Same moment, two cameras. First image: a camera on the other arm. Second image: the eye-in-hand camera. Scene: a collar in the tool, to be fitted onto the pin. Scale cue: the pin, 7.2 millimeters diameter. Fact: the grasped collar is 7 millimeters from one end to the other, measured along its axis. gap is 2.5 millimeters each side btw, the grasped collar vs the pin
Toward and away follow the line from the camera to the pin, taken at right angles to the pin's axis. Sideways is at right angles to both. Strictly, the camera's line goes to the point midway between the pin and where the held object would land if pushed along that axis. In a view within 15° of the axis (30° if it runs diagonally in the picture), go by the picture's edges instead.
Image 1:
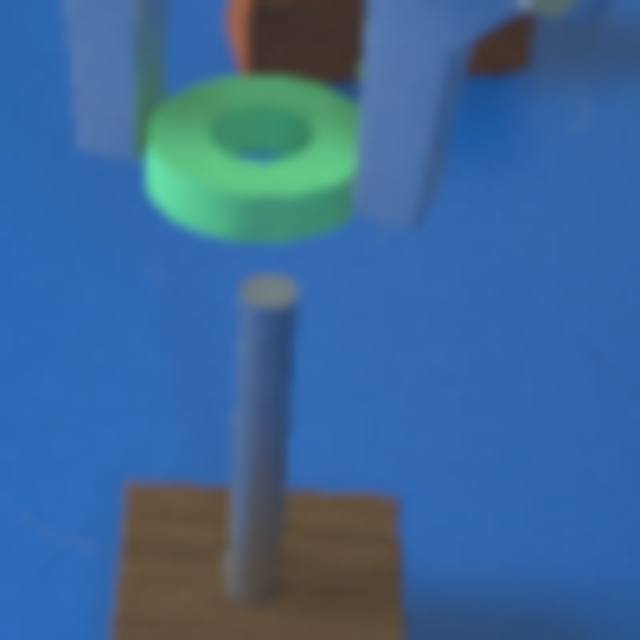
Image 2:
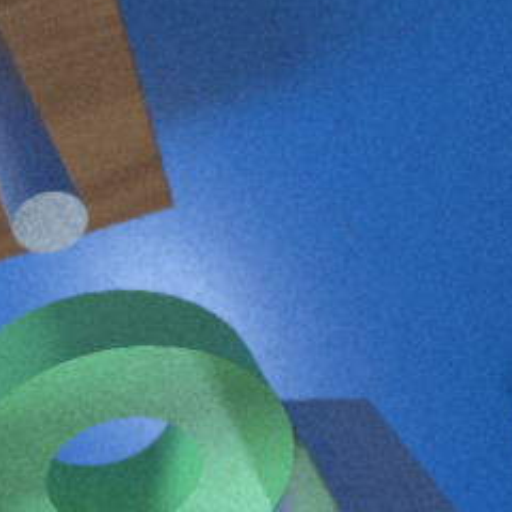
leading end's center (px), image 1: (258, 181)
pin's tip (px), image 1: (269, 290)
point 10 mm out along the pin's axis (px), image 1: (273, 223)
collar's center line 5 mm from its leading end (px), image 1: (260, 145)
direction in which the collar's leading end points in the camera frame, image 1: [0.03, 0.80, 0.60]
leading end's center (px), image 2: (99, 412)
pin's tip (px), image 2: (49, 222)
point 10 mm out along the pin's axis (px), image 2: (79, 291)
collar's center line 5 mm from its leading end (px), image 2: (117, 459)
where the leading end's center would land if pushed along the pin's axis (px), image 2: (41, 265)
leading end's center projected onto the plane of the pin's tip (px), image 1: (252, 312)
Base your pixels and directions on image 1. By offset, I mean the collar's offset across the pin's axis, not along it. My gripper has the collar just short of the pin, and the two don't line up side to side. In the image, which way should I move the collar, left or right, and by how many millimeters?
Right, 2.0 mm
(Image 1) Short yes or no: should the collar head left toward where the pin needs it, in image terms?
No
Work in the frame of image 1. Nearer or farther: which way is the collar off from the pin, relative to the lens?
Nearer
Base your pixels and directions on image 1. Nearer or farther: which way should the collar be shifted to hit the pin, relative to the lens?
Farther
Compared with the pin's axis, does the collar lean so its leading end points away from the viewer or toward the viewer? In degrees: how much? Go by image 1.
0°
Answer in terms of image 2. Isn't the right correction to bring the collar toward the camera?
Yes
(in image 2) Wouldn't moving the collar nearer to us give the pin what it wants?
Yes
